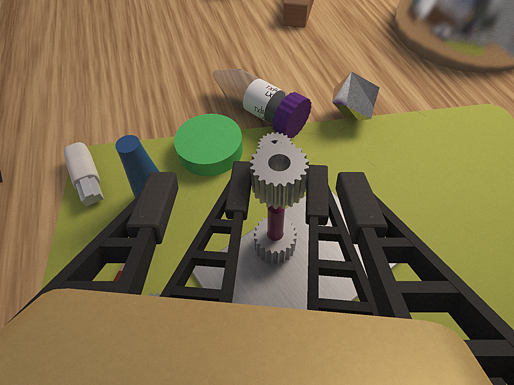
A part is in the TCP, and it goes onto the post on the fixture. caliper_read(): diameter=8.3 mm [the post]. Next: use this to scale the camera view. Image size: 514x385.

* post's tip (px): (276, 204)
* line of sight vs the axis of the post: 32°
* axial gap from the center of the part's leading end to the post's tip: 14.1 mm
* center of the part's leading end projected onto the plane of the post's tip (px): (278, 203)
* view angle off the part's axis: 36°
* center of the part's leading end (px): (278, 186)
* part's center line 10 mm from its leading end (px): (279, 172)
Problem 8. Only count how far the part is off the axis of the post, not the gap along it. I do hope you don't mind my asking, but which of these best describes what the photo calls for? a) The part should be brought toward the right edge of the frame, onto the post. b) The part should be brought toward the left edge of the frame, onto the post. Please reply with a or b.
b
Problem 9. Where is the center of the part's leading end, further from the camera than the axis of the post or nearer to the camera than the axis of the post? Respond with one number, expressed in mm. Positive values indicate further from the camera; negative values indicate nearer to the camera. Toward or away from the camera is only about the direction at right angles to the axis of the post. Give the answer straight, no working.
+0.2
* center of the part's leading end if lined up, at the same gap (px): (276, 186)
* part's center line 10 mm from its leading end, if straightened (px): (279, 172)
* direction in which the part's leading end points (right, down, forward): [0.04, 0.57, 0.82]
